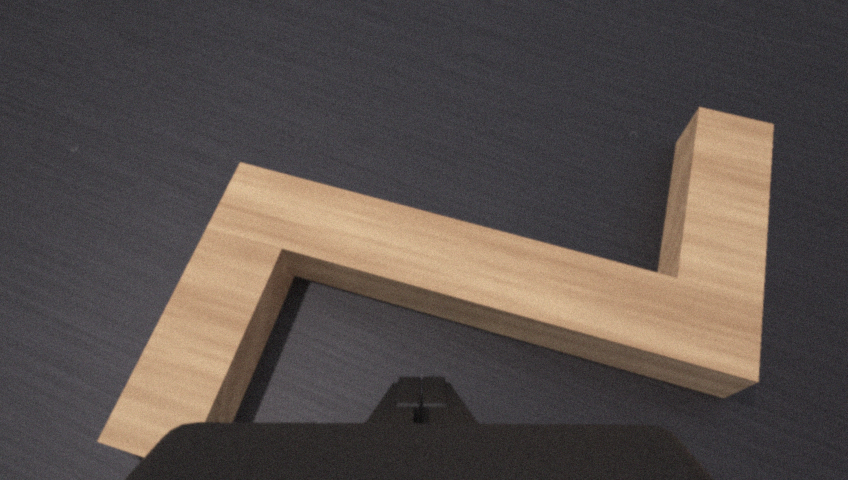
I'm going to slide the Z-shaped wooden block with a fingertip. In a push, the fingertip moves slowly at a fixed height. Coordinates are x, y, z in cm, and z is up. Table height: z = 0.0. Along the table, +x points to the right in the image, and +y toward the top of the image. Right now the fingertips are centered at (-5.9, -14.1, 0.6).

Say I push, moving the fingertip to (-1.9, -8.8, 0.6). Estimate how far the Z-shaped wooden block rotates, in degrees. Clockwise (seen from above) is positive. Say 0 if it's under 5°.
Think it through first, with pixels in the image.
The push goes from (421, 411) to (557, 225).
In the image, it goes mostly up.
The center of mass is at (474, 276). Projected to the push's height, it's at (474, 281).
The push's line passes right of the center of mass.
Pushing up, right of the center of mass, turns it counterclockwise.
Answer: -13

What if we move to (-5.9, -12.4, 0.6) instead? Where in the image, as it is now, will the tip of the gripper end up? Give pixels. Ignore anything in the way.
(421, 346)

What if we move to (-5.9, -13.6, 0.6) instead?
(421, 391)
